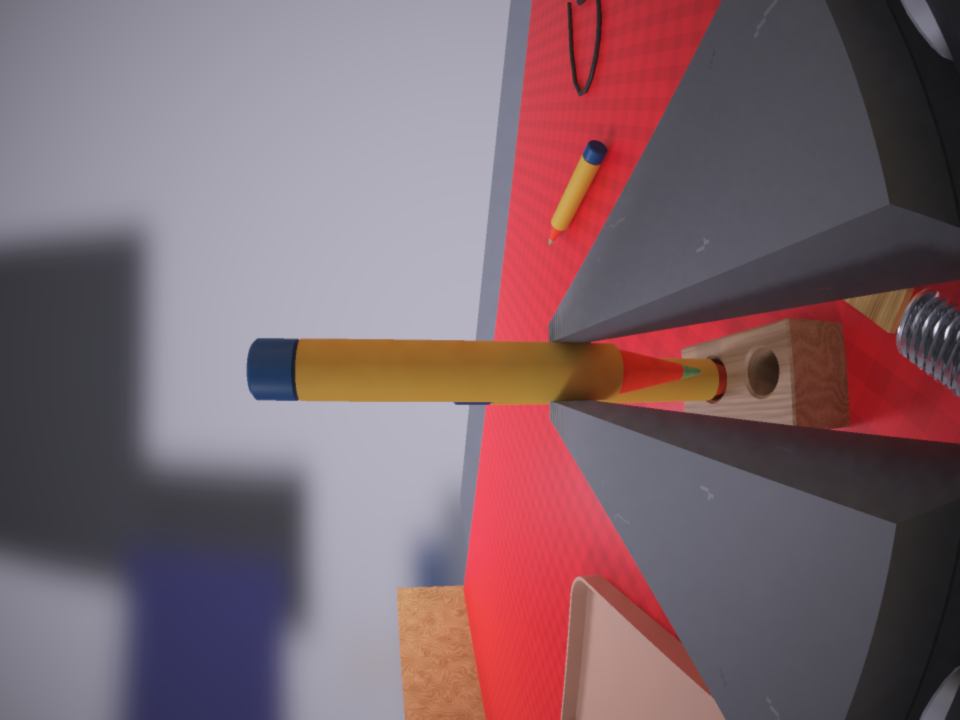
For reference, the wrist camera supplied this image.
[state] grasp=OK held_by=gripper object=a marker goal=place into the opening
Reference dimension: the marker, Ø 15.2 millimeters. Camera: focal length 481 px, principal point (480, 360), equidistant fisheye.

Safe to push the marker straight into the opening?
Yes. It's lined up and straight, so guide it straight in.
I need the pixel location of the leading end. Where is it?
(699, 371)
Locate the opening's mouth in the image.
(760, 371)
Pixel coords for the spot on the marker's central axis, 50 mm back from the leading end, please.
(539, 371)
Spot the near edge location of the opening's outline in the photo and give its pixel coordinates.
(777, 371)
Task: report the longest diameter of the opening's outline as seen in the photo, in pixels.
49 px
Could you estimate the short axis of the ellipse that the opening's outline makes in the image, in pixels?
32 px
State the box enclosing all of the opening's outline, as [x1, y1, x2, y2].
[745, 347, 777, 395]
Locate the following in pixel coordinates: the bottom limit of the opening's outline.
(760, 395)
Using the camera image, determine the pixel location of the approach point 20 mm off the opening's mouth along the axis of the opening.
(713, 371)
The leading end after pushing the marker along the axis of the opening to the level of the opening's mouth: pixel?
(760, 371)
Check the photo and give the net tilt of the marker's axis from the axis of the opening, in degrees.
0.4°
